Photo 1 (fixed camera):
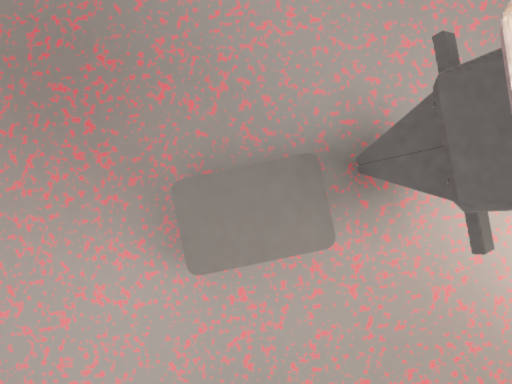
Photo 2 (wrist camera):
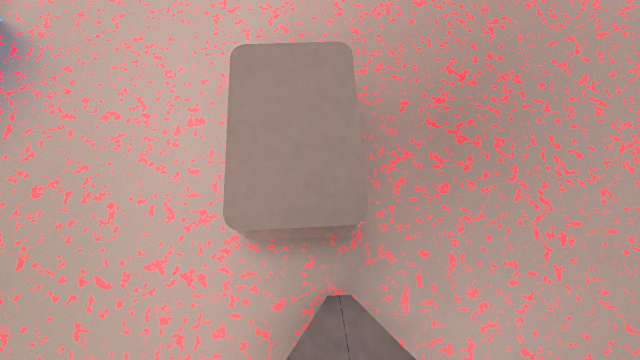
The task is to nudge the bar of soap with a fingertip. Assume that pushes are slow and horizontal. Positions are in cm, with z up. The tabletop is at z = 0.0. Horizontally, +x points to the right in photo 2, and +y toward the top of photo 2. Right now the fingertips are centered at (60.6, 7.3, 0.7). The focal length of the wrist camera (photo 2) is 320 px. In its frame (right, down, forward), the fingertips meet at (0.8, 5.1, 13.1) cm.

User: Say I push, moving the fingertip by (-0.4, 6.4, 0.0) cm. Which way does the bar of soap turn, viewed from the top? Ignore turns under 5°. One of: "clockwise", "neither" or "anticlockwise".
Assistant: anticlockwise

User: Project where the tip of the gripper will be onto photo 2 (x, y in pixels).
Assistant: (328, 160)

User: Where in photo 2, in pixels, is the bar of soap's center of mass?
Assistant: (295, 139)

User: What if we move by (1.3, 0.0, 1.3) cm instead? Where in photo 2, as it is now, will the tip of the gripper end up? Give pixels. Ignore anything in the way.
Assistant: (377, 307)

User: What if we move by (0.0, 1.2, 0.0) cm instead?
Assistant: (337, 275)

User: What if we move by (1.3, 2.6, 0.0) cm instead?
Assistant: (368, 241)
